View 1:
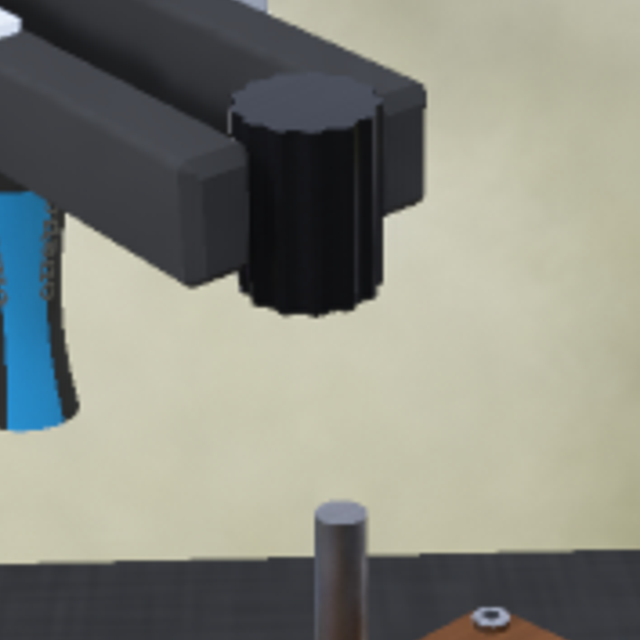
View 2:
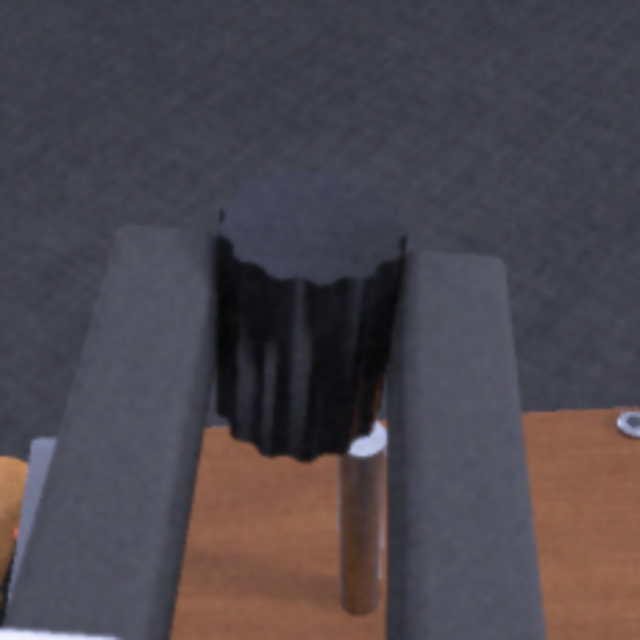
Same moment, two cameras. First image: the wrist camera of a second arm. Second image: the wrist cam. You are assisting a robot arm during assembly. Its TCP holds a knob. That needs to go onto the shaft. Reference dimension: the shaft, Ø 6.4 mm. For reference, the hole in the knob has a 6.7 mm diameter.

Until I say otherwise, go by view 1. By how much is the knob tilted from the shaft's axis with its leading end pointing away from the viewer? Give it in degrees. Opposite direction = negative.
7

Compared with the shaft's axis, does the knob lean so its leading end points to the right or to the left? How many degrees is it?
1° right

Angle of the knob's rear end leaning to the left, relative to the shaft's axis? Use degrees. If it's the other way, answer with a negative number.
1

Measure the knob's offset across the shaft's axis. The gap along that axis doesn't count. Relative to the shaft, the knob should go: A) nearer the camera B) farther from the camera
A

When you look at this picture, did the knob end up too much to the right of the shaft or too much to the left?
left

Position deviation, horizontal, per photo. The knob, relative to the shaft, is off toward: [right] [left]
Left
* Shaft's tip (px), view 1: (341, 512)
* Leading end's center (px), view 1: (310, 282)
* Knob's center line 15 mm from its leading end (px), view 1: (307, 167)
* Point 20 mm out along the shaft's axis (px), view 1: (341, 358)
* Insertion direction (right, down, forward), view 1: [-0.01, 0.87, 0.49]
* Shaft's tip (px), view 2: (362, 436)
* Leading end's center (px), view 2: (298, 401)
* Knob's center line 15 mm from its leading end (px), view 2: (307, 291)
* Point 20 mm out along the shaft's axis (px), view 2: (364, 329)
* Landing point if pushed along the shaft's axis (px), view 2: (304, 525)
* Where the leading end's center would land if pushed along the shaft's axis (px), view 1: (311, 457)

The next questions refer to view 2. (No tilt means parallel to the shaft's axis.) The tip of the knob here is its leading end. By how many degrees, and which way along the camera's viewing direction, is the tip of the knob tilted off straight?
5° toward the camera

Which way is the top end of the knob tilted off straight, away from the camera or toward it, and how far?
Away from the camera, 5 degrees

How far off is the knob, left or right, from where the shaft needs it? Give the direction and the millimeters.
7.5 mm left

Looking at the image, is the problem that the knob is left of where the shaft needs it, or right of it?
It's left of it.
